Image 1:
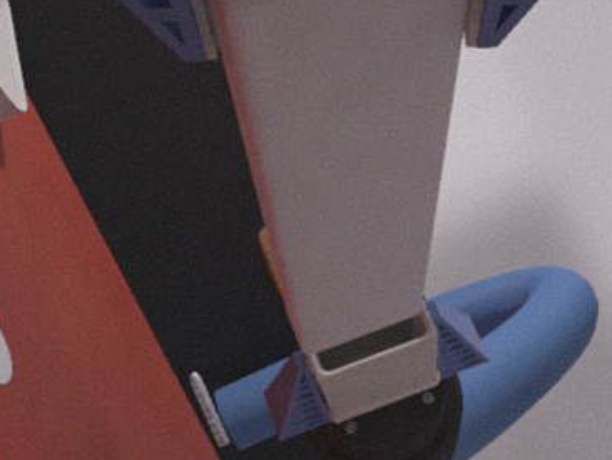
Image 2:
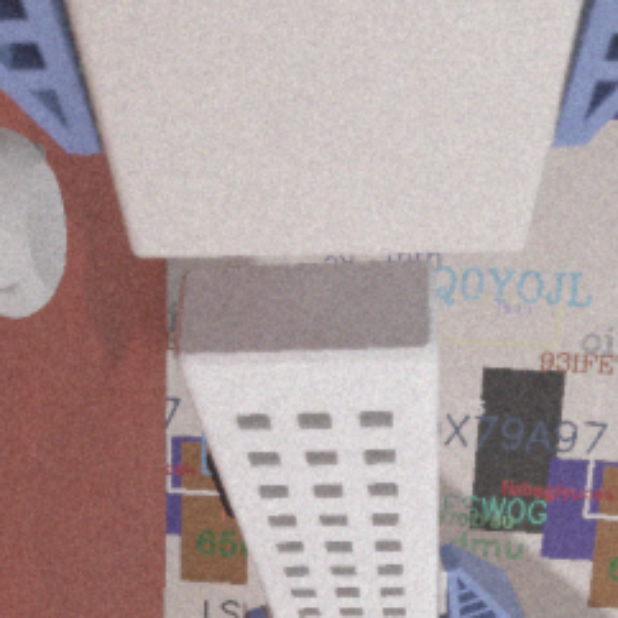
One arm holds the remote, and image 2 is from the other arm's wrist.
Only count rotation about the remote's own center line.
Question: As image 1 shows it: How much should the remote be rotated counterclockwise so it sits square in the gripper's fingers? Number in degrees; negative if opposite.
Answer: -19
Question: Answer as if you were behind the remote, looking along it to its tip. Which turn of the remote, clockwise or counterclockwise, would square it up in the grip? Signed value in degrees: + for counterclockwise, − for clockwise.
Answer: -19
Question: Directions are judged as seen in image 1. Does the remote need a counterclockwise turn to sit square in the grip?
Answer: no
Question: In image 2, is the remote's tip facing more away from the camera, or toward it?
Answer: toward
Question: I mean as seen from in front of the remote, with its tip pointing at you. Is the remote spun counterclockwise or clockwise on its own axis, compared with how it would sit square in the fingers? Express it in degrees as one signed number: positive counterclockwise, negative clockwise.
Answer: -19
